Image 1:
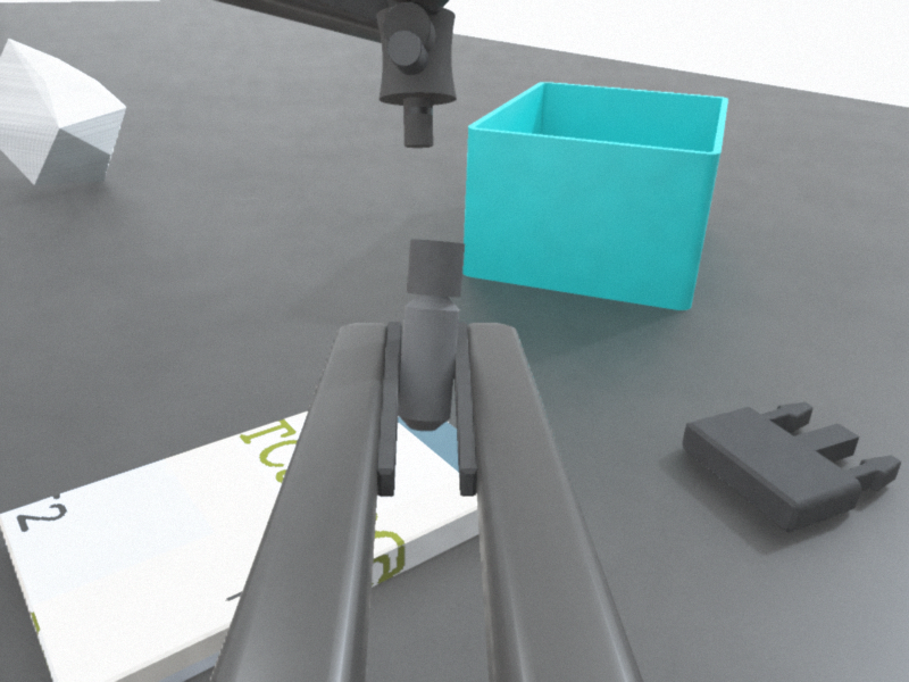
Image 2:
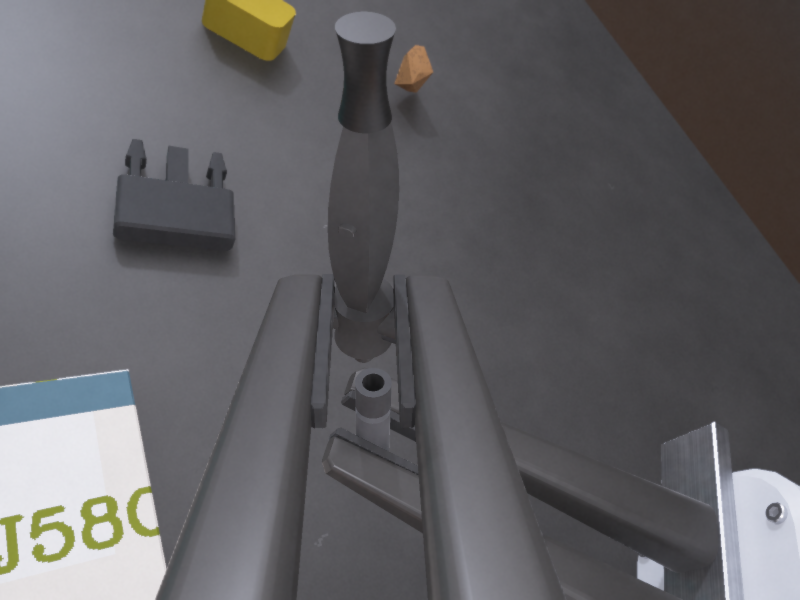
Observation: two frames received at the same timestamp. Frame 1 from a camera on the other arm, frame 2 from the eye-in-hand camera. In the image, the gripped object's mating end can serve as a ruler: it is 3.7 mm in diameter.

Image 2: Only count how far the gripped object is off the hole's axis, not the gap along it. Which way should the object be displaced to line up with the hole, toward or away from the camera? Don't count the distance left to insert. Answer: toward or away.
away
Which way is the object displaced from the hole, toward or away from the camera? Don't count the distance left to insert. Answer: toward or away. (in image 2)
toward
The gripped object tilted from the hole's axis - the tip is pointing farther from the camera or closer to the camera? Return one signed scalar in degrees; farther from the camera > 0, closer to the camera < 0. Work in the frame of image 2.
6
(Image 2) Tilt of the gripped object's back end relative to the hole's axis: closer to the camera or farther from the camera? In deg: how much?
Closer, 6°
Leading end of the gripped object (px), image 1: (418, 146)
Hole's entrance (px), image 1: (437, 241)
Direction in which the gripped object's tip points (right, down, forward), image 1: [0.01, 0.99, 0.13]
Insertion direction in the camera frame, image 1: [-0.08, 0.99, 0.10]
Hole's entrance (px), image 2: (373, 382)
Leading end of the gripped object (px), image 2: (363, 354)
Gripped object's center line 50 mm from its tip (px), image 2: (365, 107)
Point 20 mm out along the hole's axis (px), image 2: (373, 307)
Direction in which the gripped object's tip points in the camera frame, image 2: [-0.04, 0.63, 0.78]
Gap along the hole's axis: 12 mm
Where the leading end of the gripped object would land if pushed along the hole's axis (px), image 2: (364, 395)
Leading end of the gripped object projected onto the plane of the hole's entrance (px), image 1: (411, 239)
